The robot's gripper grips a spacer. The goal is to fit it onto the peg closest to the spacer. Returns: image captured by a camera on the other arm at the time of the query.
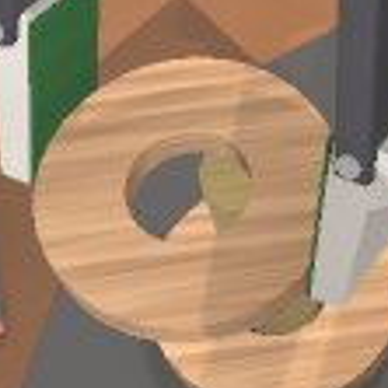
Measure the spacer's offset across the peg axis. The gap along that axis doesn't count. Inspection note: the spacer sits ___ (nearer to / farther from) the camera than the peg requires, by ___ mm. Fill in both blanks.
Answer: Nearer to, 5.1 mm

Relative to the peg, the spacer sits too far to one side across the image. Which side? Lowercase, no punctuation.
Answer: left

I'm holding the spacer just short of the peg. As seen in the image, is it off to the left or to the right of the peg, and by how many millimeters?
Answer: To the left, 11.1 mm
